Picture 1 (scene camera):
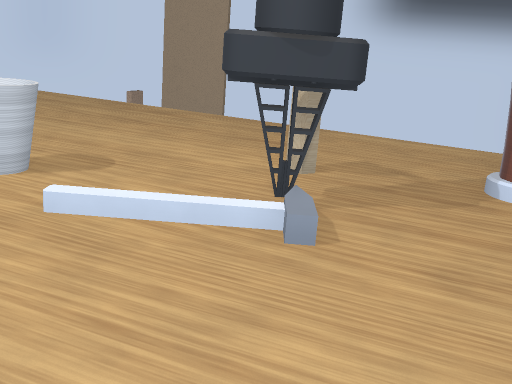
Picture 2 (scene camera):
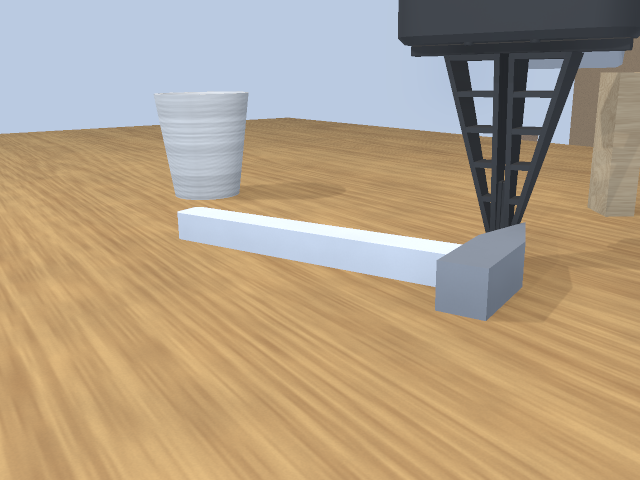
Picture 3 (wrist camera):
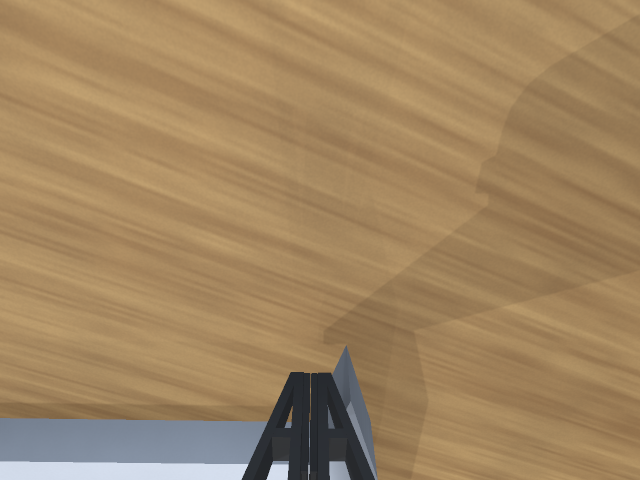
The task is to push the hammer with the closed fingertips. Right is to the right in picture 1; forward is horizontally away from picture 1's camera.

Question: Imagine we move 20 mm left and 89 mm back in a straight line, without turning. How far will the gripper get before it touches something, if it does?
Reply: About 6 mm
